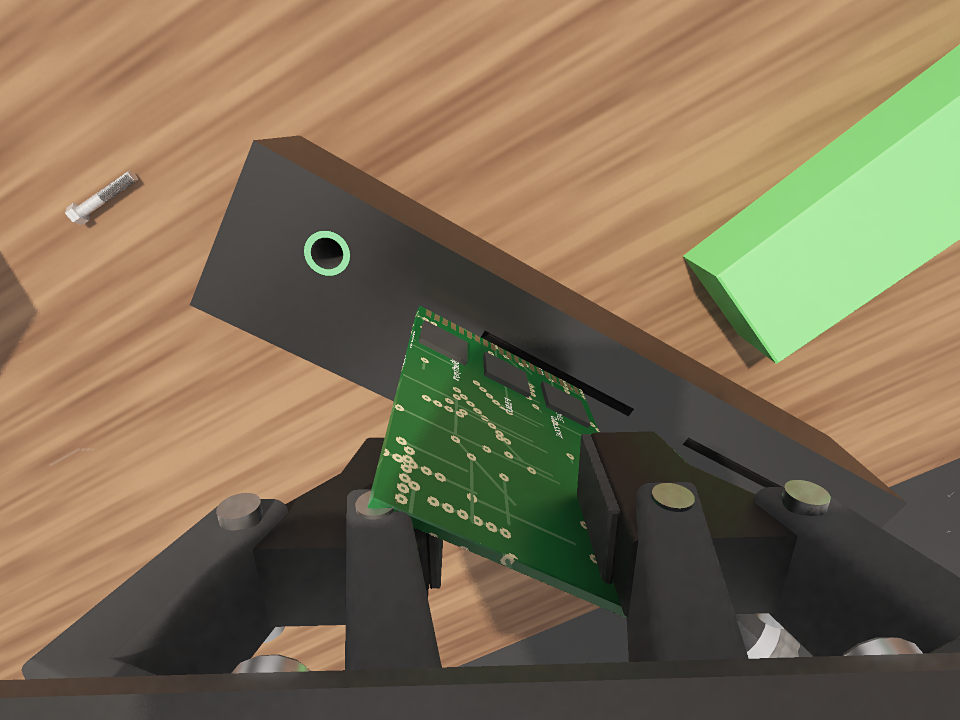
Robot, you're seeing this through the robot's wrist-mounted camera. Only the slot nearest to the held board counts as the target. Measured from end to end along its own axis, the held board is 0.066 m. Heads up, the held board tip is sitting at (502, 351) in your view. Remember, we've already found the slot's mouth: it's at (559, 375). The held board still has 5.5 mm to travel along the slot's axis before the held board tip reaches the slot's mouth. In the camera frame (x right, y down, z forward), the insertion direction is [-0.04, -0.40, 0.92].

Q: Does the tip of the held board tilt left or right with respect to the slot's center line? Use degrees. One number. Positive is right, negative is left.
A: 1
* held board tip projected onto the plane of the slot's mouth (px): (500, 342)
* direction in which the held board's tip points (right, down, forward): [-0.02, -0.40, 0.92]
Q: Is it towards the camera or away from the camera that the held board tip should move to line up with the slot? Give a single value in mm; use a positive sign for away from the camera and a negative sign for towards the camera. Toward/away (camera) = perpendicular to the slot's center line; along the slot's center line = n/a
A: 12.5
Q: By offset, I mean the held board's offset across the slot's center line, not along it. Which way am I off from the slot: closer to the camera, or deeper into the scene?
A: Closer to the camera.
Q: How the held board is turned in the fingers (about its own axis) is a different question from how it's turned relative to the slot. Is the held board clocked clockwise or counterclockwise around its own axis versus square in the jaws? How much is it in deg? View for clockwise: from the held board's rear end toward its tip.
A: clockwise, 30 degrees
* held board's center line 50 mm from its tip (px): (522, 487)
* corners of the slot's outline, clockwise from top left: (484, 330), (634, 409), (628, 416), (479, 338)
